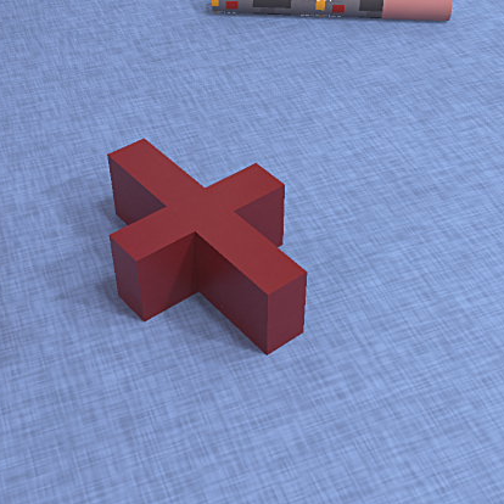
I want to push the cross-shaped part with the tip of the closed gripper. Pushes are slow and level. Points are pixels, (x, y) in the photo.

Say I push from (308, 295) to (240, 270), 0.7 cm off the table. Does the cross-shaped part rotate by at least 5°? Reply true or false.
true
